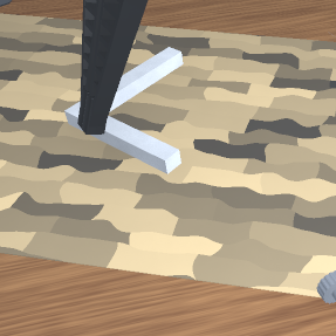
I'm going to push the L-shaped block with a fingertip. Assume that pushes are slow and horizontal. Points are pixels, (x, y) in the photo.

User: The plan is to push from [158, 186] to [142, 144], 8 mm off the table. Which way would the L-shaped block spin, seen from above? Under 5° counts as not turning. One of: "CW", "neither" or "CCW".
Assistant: CCW
